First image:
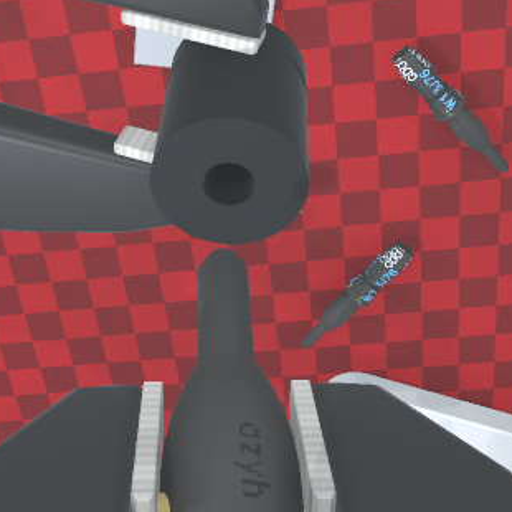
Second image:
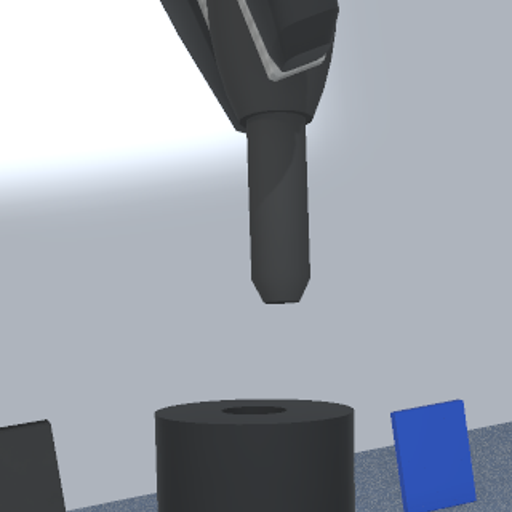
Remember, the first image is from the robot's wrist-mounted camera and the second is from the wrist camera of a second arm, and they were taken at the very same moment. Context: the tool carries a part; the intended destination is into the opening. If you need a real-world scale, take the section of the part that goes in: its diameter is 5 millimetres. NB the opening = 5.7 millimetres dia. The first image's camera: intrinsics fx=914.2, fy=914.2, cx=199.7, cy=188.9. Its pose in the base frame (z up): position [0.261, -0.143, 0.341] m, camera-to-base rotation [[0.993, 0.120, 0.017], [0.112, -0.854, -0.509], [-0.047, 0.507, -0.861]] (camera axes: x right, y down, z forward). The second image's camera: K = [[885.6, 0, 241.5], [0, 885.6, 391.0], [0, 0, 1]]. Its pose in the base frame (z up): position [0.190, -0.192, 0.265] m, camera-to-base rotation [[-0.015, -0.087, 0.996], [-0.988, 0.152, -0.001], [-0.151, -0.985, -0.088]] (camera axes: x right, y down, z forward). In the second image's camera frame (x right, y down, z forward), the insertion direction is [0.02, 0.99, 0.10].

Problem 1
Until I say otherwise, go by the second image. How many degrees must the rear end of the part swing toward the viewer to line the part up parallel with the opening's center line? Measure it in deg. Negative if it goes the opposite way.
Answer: 4.7

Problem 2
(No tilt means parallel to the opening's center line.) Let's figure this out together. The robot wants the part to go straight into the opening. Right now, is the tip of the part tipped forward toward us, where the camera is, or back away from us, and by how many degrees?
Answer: Forward toward us, 4.7 degrees.

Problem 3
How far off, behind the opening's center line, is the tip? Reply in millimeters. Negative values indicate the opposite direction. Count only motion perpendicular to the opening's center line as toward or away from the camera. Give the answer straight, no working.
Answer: 0.3

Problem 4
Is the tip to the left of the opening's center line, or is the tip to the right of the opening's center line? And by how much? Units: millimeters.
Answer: right, 2.5 mm

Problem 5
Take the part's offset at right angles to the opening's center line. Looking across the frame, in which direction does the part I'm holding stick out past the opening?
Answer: To the right.
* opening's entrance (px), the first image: (228,184)
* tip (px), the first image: (222,259)
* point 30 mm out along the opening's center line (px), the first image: (209,408)
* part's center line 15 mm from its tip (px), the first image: (226,373)
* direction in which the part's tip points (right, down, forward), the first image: [-0.01, -0.61, 0.79]
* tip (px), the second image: (281,302)
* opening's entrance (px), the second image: (254,410)
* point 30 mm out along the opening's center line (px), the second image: (247,49)
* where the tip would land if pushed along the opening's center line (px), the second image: (283,409)
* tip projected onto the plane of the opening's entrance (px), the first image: (227,202)
